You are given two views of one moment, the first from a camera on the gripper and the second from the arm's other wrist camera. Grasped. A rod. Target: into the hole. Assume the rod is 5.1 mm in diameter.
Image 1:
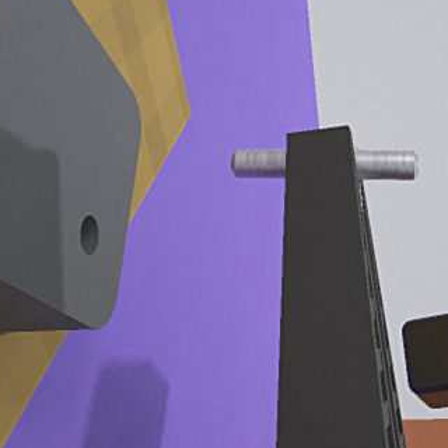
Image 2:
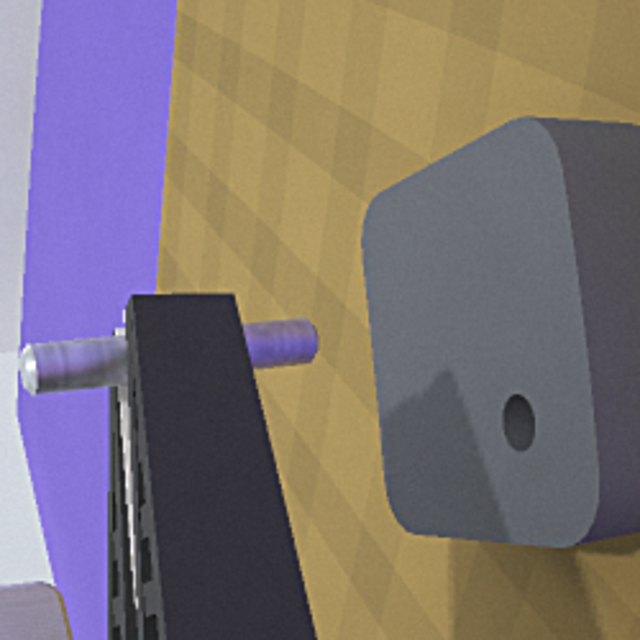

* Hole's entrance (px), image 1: (89, 235)
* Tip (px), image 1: (233, 163)
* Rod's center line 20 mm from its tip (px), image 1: (348, 164)
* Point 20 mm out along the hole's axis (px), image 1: (202, 229)
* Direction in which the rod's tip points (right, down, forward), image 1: [-1.00, -0.01, 0.08]
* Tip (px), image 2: (311, 340)
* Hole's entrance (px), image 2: (518, 423)
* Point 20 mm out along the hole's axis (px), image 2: (368, 439)
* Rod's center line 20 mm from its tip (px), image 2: (137, 358)
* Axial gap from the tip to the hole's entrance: 25.0 mm
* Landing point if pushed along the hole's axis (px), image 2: (501, 328)
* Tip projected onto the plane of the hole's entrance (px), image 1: (96, 172)
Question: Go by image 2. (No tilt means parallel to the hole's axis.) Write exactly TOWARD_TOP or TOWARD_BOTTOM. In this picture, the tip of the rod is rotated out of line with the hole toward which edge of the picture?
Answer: TOWARD_TOP
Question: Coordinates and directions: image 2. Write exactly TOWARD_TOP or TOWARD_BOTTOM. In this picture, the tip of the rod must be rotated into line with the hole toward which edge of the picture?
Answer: TOWARD_BOTTOM
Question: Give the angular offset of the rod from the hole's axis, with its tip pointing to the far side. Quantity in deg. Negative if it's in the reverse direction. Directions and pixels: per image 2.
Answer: 4
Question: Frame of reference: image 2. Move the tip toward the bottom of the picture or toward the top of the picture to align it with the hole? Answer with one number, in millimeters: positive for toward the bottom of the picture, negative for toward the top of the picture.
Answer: 11.3
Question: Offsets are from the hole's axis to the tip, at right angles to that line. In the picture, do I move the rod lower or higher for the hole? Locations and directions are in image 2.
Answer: Move it lower in the picture.
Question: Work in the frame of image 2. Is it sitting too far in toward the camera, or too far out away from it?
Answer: Too far out away from it
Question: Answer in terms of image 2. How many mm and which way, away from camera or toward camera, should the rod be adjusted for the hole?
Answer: 2.0 mm toward the camera.
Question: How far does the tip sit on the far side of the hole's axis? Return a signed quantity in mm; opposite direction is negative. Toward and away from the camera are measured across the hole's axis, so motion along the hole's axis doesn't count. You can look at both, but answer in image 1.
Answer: 3.5
